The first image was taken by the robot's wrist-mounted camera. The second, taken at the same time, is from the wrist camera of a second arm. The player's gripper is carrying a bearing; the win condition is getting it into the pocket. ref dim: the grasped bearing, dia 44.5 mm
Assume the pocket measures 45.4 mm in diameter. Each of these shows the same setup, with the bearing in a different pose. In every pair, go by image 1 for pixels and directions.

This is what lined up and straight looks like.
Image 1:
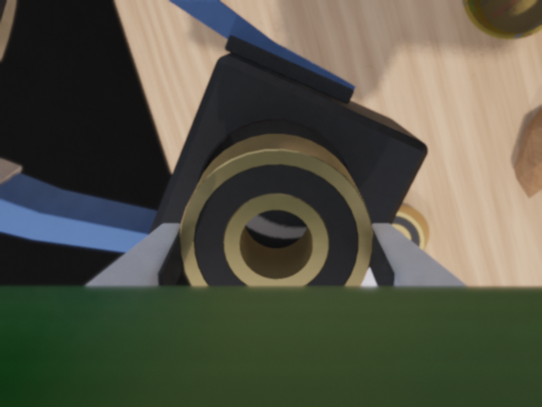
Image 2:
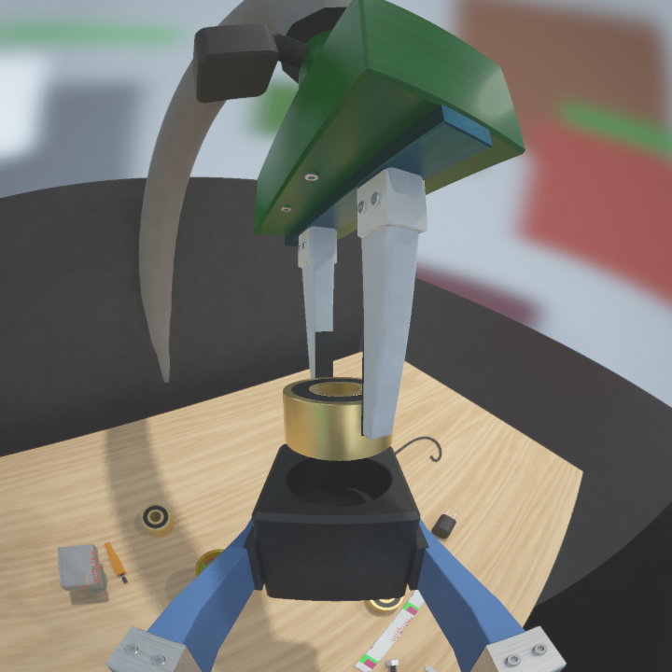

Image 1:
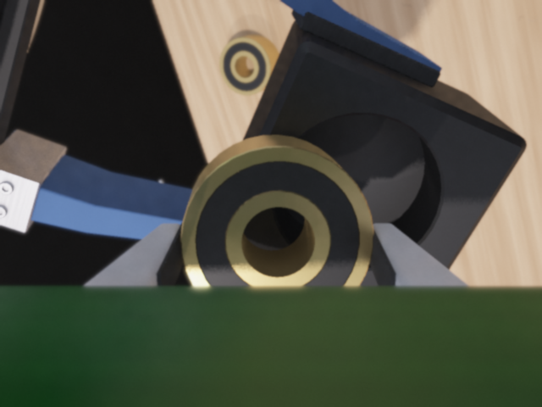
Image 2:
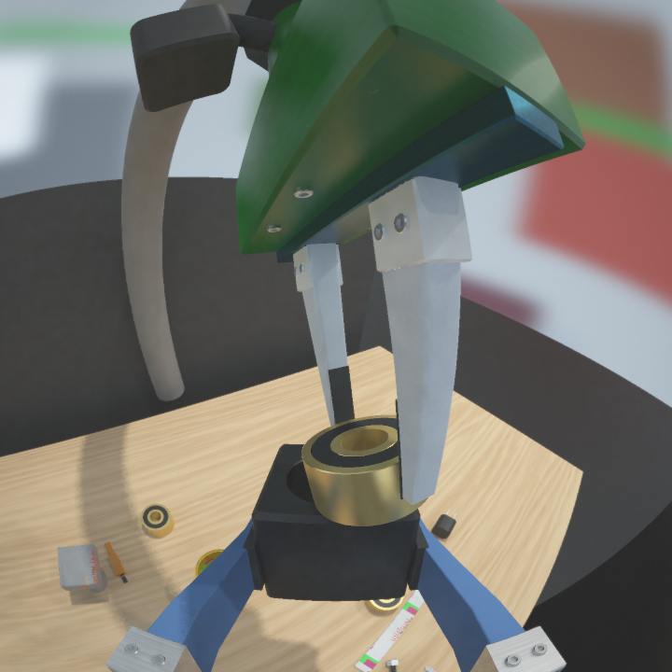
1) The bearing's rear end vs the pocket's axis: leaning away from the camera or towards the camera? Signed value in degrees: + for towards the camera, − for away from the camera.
10
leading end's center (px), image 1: (272, 219)
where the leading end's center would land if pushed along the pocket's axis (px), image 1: (272, 209)
